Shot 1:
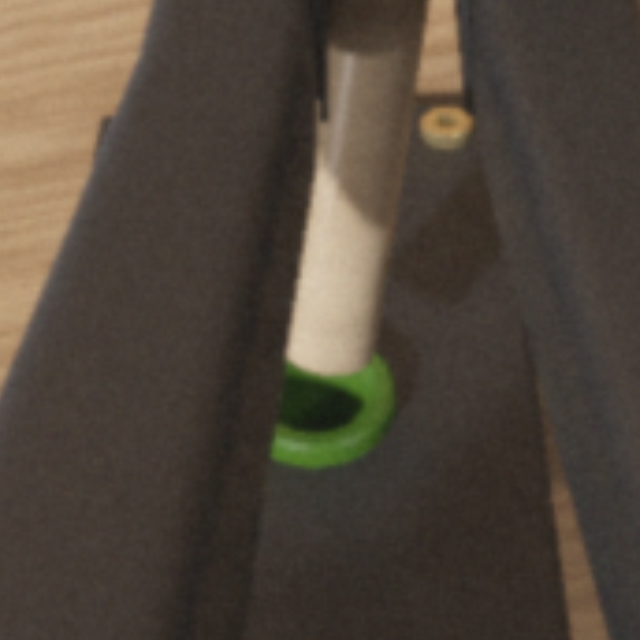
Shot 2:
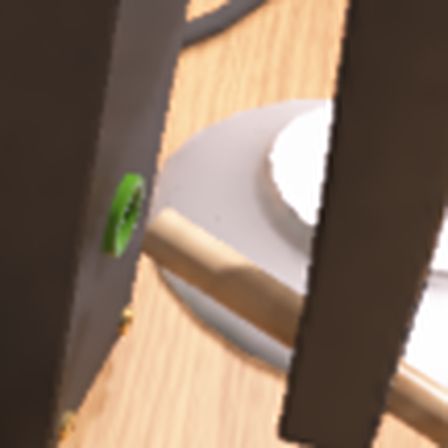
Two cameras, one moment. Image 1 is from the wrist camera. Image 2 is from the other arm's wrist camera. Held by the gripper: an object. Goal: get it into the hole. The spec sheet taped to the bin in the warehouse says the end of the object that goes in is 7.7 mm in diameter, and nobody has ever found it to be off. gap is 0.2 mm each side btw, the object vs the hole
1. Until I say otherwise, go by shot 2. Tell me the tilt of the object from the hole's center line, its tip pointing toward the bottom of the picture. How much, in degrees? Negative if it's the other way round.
-15
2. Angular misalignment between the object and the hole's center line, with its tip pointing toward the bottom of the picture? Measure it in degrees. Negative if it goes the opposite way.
-15
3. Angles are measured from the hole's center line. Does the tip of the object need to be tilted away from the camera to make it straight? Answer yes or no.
no
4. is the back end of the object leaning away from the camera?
no
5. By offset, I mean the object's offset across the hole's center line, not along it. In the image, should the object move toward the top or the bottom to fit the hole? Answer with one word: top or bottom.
top
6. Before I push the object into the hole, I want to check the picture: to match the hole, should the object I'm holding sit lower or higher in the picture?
higher
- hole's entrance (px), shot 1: (315, 386)
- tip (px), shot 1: (326, 345)
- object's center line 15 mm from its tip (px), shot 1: (351, 176)
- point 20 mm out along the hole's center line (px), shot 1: (299, 188)
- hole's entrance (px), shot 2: (129, 218)
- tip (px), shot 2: (154, 230)
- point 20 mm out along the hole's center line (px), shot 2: (255, 257)
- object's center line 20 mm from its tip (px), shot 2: (265, 302)
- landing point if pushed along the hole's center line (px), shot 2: (127, 222)
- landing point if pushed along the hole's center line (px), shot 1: (329, 386)
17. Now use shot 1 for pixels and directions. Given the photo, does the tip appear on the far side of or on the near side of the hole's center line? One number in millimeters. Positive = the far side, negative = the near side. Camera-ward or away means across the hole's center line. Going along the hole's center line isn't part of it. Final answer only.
-0.1
